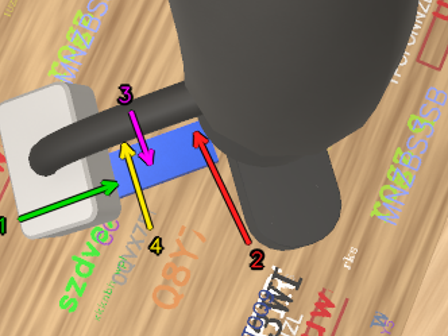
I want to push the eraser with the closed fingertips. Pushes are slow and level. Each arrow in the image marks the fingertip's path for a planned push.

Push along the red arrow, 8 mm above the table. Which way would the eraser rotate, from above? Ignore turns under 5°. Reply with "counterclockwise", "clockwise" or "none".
counterclockwise
